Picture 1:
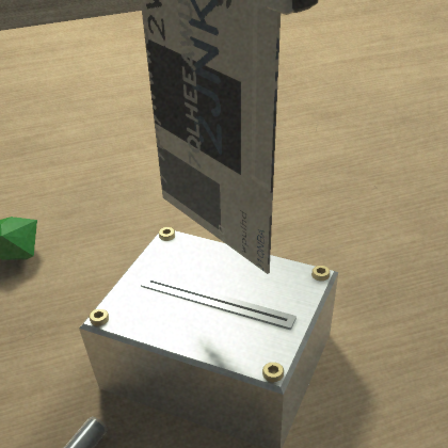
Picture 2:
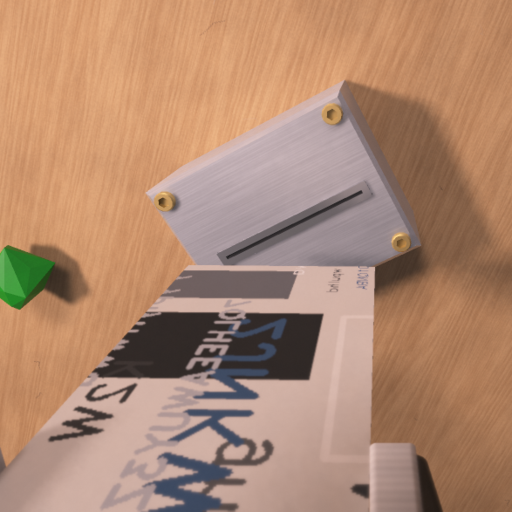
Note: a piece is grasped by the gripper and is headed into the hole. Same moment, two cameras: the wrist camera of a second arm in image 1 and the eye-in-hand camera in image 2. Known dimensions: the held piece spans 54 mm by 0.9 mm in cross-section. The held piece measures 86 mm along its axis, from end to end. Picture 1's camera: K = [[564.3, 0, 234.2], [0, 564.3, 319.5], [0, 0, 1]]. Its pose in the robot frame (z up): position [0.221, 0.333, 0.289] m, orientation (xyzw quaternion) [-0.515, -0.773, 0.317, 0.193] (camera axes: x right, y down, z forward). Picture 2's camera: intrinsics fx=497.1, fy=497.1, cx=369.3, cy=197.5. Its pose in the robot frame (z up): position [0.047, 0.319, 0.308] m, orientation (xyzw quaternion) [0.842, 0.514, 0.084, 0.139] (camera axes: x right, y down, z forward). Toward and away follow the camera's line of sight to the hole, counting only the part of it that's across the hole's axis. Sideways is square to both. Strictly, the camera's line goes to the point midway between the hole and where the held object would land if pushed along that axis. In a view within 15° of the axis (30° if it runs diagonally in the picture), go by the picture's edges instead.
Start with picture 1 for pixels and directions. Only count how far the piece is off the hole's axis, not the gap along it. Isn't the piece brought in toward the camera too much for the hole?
Yes

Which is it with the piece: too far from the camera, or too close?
Too close to the camera, 1.3 mm.

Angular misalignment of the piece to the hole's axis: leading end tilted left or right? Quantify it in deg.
Left, 1°

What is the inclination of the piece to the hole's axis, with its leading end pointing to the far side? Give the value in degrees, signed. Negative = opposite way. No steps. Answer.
-2

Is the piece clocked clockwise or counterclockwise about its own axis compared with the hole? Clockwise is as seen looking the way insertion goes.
Clockwise

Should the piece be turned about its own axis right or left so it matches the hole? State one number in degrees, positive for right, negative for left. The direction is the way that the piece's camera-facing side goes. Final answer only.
27

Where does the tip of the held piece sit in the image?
(211, 232)

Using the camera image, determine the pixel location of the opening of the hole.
(215, 299)

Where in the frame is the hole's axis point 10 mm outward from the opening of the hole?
(214, 279)

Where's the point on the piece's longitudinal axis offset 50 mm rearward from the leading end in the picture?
(204, 71)

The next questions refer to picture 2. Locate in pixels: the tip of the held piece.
(281, 267)

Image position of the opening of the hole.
(292, 225)

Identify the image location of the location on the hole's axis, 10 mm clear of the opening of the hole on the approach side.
(288, 236)

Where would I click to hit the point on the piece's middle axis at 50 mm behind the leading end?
(231, 374)

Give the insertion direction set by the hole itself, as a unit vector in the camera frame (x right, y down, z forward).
[0.00, -0.32, 0.95]

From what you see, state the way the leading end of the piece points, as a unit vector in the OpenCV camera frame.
[0.02, -0.28, 0.96]

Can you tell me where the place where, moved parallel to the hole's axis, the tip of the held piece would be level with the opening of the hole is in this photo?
(296, 226)

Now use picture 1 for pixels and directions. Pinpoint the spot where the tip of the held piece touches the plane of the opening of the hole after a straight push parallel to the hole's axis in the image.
(216, 302)
